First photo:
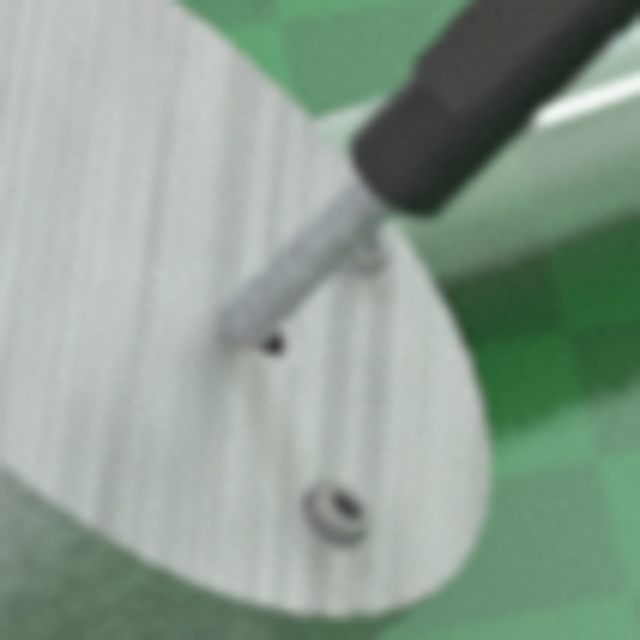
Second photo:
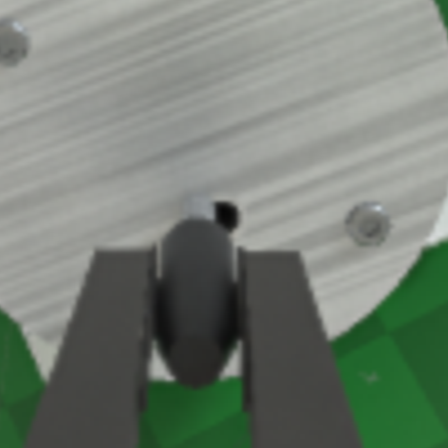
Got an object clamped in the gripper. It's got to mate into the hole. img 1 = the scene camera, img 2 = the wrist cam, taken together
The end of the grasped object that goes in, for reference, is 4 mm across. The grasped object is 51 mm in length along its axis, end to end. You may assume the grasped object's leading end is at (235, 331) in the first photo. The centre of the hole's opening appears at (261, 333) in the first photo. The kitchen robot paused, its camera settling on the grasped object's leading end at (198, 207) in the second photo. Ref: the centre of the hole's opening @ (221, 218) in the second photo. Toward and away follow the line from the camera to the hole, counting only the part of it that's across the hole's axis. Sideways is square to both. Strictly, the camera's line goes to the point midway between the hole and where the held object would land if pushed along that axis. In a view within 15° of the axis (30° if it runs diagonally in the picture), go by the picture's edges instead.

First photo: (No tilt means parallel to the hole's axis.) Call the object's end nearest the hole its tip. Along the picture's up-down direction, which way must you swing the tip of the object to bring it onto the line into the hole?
Upward

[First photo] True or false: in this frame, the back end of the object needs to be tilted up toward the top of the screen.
False

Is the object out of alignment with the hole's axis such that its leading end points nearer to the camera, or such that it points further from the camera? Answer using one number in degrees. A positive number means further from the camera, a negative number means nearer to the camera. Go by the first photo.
+3

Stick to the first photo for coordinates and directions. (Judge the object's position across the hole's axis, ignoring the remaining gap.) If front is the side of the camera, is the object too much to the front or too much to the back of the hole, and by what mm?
Too much to the front, 2.9 mm.
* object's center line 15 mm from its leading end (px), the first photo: (368, 201)
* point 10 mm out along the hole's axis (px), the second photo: (226, 245)
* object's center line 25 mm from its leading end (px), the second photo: (197, 273)
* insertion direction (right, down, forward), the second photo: [-0.02, -0.37, 0.93]
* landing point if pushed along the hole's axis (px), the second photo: (198, 207)
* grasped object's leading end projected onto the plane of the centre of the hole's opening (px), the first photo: (233, 333)

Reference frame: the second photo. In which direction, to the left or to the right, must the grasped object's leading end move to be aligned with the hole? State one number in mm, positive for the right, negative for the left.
+2.5

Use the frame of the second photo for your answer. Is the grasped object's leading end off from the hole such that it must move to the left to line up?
no
